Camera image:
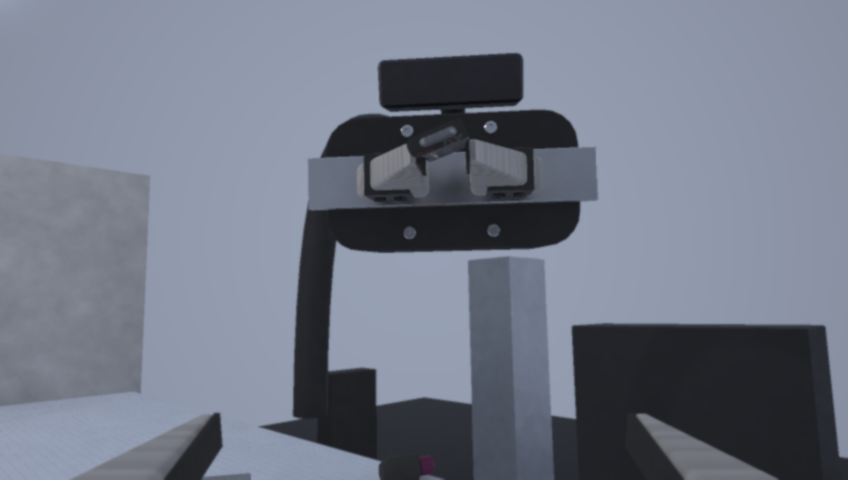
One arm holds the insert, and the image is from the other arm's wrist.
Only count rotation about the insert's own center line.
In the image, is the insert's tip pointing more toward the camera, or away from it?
Toward
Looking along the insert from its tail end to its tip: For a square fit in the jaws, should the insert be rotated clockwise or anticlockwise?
Anticlockwise
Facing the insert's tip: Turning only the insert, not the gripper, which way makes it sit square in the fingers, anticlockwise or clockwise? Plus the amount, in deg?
Clockwise, 20°
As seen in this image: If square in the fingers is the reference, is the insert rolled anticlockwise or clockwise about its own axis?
Anticlockwise
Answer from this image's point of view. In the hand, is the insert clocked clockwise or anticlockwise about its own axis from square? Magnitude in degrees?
Anticlockwise, 20°
